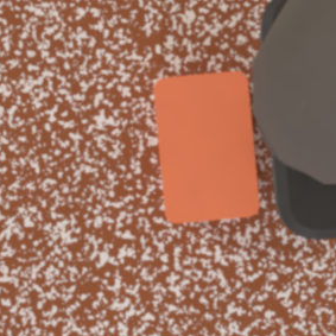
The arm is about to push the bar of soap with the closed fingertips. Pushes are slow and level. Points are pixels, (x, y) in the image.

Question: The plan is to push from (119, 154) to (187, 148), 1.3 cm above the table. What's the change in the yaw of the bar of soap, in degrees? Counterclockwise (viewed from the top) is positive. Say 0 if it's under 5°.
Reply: 0
